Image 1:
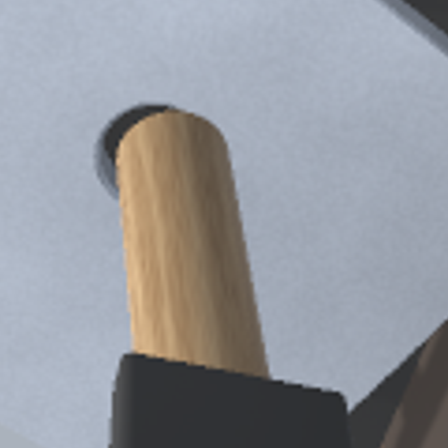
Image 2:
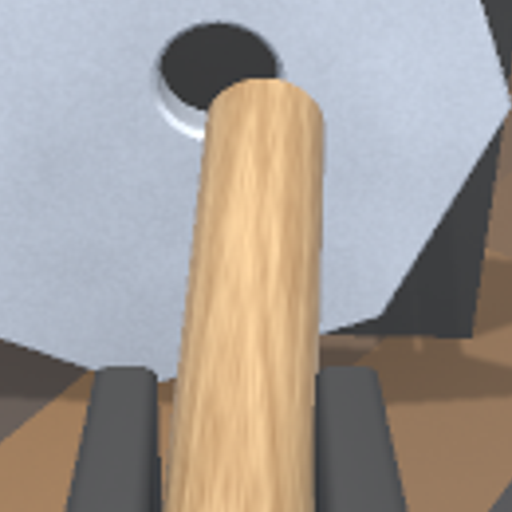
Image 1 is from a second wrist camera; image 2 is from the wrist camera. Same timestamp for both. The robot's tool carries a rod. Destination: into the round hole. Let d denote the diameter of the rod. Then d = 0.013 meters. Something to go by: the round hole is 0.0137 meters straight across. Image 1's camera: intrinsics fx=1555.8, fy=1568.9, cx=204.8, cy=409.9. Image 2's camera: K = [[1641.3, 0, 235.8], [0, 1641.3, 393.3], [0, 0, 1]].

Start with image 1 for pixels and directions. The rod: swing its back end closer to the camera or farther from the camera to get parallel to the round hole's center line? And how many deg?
4° closer

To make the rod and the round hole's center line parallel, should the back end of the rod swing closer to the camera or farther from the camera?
closer

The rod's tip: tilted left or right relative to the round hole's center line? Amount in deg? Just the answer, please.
6° left

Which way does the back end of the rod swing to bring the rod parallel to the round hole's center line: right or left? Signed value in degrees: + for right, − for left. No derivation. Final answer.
-6

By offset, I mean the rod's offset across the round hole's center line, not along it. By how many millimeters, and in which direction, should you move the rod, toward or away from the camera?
5 mm away from the camera

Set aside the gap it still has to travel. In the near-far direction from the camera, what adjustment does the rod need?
Move it farther from the camera.

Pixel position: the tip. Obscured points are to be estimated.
(172, 153)

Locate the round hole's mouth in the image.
(156, 159)

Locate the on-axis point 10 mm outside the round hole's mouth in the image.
(154, 203)

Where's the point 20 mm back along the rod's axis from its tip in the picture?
(186, 260)

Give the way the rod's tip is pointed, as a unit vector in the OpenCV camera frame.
[-0.09, -0.68, 0.73]

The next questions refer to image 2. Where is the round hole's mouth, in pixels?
(218, 82)

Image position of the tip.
(265, 120)

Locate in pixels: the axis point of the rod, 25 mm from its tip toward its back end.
(255, 270)

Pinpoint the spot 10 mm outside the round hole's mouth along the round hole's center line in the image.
(217, 127)

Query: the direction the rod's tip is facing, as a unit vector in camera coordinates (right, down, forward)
[0.05, -0.71, 0.71]

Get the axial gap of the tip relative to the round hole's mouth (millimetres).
7

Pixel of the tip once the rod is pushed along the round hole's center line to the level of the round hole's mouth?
(264, 89)

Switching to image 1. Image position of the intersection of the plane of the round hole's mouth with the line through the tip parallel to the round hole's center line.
(173, 123)

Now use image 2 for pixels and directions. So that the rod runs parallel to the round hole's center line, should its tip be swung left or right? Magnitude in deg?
3° left

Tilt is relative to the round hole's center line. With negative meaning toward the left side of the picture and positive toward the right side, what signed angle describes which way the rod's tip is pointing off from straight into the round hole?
+3°
